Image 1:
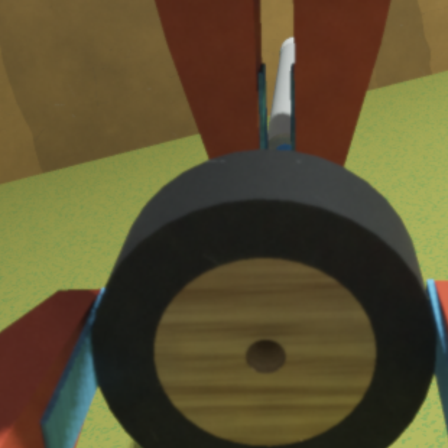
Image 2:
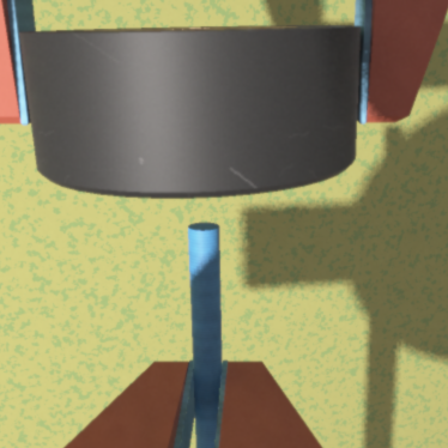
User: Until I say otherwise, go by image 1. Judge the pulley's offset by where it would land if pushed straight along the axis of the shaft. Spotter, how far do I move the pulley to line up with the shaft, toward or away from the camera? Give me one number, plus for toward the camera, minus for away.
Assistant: -3.2 mm
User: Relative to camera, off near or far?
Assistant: Near
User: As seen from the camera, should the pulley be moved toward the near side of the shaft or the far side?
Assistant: far
